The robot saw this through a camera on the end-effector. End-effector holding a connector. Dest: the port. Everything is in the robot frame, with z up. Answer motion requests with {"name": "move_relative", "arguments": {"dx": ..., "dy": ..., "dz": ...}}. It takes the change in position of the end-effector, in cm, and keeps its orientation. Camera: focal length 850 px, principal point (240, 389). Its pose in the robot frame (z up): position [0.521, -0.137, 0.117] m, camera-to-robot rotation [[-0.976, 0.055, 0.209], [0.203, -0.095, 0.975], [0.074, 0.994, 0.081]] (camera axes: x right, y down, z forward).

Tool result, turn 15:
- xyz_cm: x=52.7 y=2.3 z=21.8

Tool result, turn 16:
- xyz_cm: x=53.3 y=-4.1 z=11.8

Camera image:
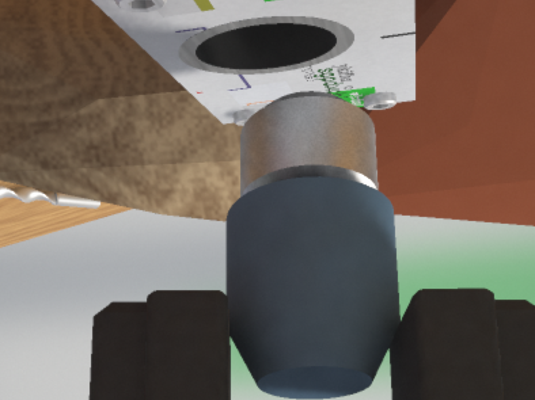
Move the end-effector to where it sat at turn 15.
{"name": "move_relative", "arguments": {"dx": -0.6, "dy": 6.4, "dz": 10.0}}
